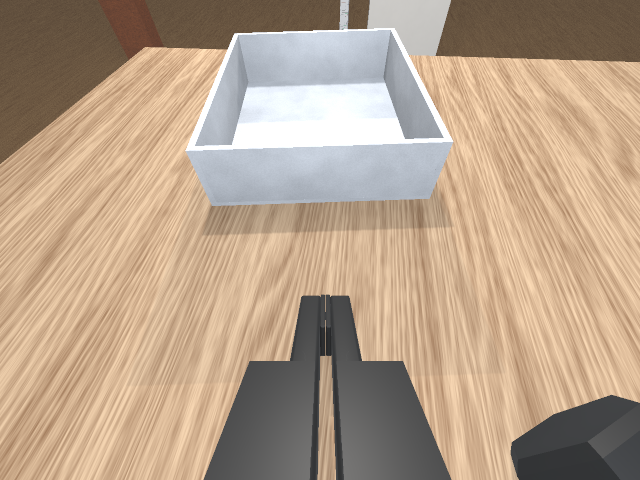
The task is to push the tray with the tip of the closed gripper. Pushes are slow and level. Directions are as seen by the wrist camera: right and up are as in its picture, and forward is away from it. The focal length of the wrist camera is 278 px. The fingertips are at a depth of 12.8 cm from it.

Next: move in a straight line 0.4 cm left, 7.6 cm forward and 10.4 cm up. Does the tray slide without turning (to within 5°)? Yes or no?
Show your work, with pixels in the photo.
The push goes from [325, 307] to [318, 140].
In the photo, it goes mostly up.
The center of mass is at [317, 112].
The push's line passes through the center of mass.
Pushing up, through the center of mass, slides it with almost no turn.
Answer: Yes
